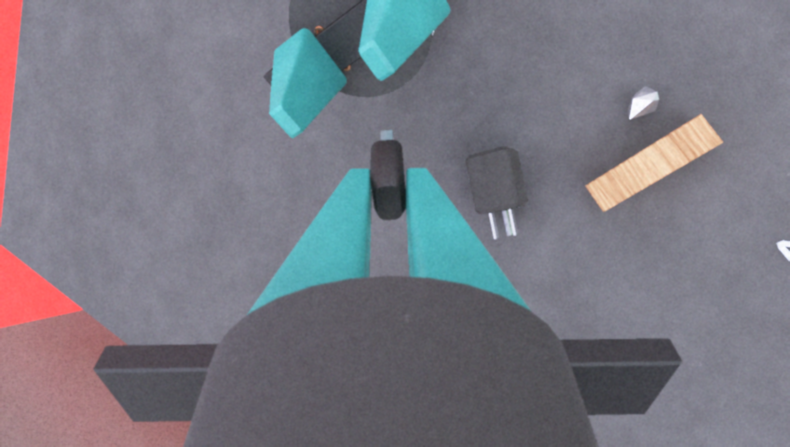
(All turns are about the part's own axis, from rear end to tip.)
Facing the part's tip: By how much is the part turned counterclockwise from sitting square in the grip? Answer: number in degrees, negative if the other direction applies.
-4.8

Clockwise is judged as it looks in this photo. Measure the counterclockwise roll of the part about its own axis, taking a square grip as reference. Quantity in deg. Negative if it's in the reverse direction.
4.8
